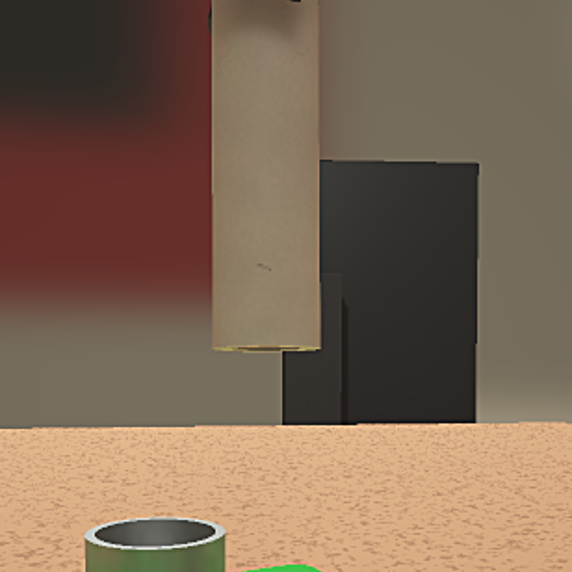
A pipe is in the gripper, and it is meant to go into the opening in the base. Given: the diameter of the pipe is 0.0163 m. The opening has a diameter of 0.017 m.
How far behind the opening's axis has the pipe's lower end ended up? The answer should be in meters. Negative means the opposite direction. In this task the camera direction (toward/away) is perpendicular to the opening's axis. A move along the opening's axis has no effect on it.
0.0088
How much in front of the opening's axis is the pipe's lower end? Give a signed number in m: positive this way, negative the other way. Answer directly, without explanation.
-0.0088
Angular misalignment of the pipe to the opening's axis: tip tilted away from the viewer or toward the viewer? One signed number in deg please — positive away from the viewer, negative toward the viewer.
-5
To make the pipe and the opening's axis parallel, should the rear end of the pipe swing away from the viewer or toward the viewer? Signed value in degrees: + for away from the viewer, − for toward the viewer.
-5
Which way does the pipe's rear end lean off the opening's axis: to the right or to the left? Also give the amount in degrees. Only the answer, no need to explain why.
0°
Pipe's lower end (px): (266, 348)
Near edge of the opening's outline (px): (151, 546)
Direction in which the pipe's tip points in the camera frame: [0.01, 1.00, -0.03]
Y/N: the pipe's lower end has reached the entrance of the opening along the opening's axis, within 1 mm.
No
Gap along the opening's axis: 0.0257 m
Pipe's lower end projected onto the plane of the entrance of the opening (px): (266, 517)
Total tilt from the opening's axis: 5°
